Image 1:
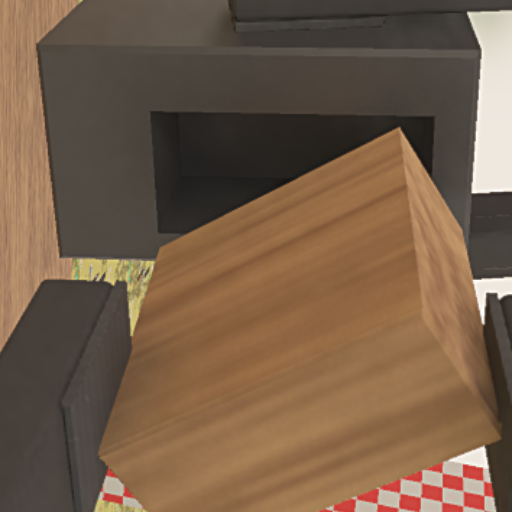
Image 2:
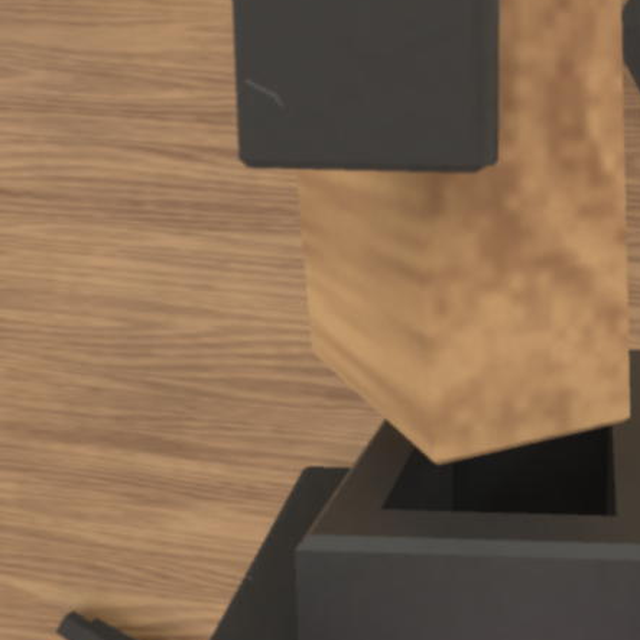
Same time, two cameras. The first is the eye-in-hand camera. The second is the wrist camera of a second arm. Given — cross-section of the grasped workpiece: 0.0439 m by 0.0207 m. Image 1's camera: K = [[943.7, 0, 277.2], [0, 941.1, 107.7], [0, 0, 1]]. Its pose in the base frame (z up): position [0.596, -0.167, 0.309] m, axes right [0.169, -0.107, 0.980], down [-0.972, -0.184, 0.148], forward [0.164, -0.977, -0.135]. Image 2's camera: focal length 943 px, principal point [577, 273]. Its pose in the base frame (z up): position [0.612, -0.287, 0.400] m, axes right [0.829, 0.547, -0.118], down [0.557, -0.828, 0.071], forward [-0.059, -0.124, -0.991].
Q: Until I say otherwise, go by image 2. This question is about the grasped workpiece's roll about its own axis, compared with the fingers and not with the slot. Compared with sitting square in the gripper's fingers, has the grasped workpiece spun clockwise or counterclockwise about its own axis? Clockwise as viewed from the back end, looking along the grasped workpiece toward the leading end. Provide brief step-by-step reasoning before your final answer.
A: Across its leading end, its midline runs from [367, 401] to [527, 370]
Square in the fingers, that would run from [366, 387] to [536, 383]
So it's rolled about 30° counterclockwise
Final answer: counterclockwise
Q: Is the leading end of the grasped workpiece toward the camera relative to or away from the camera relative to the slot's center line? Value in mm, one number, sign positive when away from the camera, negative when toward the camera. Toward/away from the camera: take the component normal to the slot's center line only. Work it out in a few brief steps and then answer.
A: Image 2: leading end at [450, 385], slot at [518, 431]
Image 1: leading end at [308, 237], slot at [291, 177]
Let g be the gap along the axis, d the offset away from image 2's camera, and s the offset to the right in image 2
s ≈ -7.8 mm
In image 2 it looks 5.2 mm out along the axis: 0.94 g + 0.33 d + 0.01 s = 5.2
In image 1 it looks 4.2 mm across the axis (right is positive): -0.97 d - 0.26 s = 4.2
Solving: g = 6.4 mm, d = -2.2 mm
Final answer: -2.2
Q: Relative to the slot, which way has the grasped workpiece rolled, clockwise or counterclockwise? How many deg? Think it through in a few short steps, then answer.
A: Across its leading end, its midline runs from [367, 401] to [527, 370]
Matched to the slot, that would run from [366, 387] to [536, 383]
So it's rolled about 30° counterclockwise
Final answer: counterclockwise, 30°
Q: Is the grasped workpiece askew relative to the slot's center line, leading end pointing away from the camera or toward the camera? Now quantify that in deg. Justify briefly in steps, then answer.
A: If it were straight, the grasped workpiece would be seen about 73° from end-on
It's seen about 73° from end-on
Its back end leans 73 - 73 = 0°
Final answer: 0°
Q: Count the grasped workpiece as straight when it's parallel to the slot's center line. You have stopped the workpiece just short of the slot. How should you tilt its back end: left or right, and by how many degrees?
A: Right, 3°
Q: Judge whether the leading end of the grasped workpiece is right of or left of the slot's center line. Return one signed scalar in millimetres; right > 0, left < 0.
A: -7.8
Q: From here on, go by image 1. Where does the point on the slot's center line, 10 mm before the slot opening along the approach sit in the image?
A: [286, 205]
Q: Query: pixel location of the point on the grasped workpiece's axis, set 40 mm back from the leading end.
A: [298, 412]
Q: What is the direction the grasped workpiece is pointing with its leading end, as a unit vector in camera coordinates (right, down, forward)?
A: [0.06, -0.41, 0.91]
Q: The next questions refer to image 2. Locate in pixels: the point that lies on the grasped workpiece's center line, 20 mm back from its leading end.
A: [440, 211]
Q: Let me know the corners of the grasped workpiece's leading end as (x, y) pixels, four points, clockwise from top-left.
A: [318, 356], [459, 333], [622, 422], [438, 464]
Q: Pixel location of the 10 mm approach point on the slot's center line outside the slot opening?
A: [519, 349]
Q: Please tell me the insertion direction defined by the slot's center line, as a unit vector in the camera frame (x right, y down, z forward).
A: [-0.02, 0.98, 0.17]
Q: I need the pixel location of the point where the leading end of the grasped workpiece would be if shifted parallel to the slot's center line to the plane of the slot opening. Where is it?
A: [451, 438]
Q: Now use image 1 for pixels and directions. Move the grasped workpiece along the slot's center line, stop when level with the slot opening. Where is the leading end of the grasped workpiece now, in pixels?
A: [310, 218]
